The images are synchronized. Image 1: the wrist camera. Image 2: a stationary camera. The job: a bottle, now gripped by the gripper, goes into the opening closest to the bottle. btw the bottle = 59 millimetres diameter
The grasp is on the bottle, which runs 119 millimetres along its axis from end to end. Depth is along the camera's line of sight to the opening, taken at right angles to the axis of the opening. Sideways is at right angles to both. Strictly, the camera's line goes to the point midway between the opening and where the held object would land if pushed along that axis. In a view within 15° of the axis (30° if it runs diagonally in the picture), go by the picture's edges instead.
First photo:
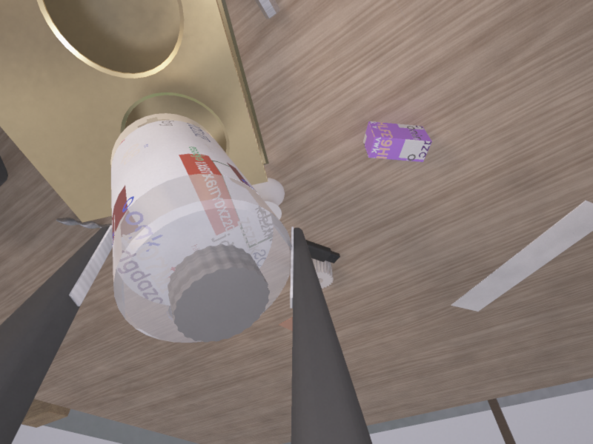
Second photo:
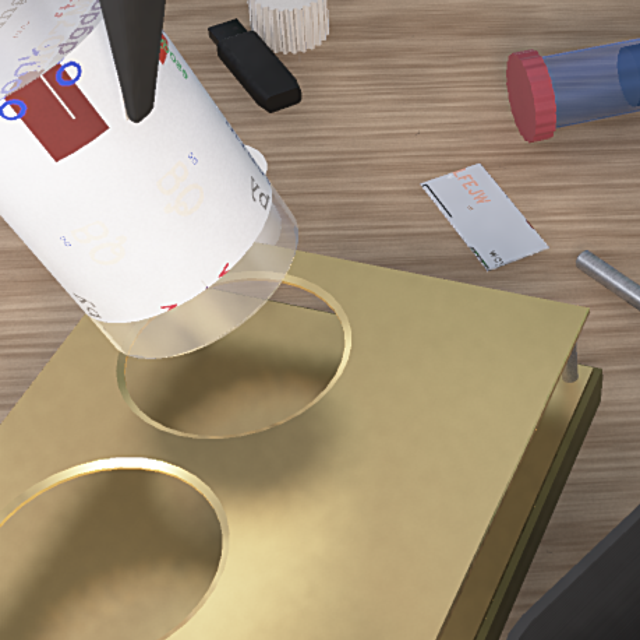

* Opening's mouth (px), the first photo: (177, 144)
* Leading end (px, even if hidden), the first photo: (169, 165)
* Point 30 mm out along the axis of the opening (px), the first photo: (170, 169)
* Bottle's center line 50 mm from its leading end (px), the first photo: (184, 204)
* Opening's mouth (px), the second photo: (234, 350)
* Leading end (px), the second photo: (205, 281)
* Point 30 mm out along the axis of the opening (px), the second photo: (213, 273)
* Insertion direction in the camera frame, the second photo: [0.04, 0.71, 0.70]
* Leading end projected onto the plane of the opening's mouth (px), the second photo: (227, 357)
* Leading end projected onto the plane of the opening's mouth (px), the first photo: (176, 139)
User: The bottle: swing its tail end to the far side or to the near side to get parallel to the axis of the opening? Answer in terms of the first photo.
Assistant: Far side
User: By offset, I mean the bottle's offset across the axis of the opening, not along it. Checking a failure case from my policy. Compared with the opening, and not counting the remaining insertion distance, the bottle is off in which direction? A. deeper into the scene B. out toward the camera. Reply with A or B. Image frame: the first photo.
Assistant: B
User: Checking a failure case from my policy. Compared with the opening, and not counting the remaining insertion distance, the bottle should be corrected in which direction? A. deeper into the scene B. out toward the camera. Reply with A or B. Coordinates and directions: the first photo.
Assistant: A
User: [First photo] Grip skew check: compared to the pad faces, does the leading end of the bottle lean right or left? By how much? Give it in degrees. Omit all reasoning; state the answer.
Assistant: Left, 25°
